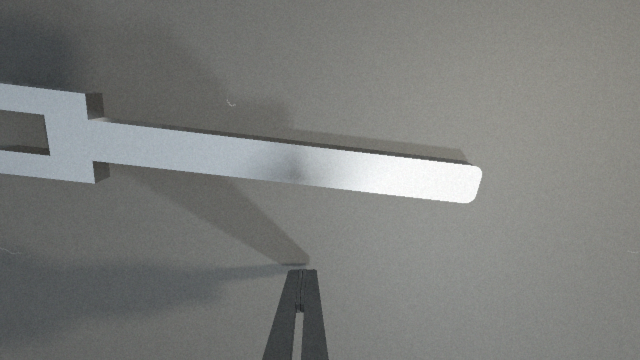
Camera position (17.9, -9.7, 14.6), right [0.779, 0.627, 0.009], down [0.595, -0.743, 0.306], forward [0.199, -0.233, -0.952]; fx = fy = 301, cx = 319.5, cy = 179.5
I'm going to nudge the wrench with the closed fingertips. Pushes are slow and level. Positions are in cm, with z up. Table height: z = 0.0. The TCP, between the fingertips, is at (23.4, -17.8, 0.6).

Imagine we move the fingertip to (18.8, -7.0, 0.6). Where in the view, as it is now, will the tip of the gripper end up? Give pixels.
(373, 45)

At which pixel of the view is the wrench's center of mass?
(224, 153)

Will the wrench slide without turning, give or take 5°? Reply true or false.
false
